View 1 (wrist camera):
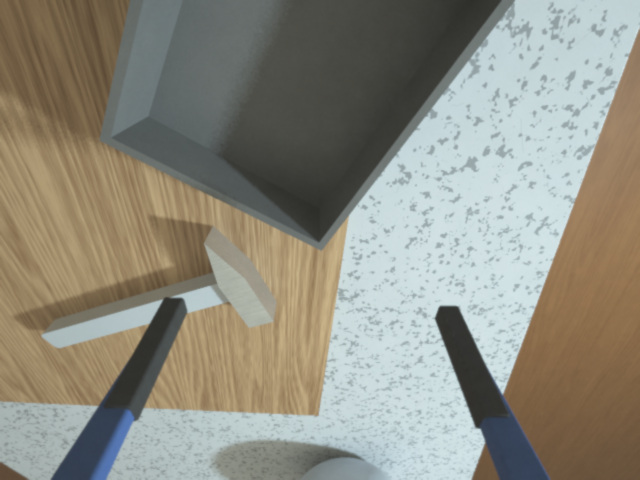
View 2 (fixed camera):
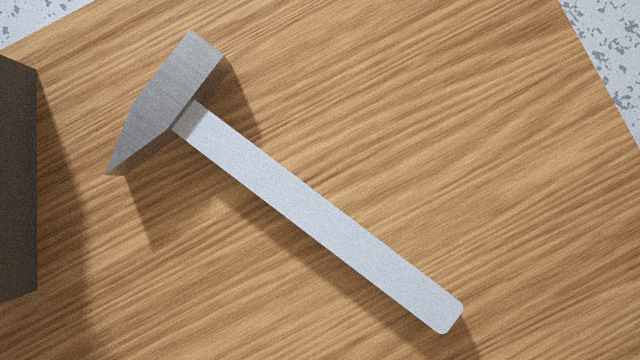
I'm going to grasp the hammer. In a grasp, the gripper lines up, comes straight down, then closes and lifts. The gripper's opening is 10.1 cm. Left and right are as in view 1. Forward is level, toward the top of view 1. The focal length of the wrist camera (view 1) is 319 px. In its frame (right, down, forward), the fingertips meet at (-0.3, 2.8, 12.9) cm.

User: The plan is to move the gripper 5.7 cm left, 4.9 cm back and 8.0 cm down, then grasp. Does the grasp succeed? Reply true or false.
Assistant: true
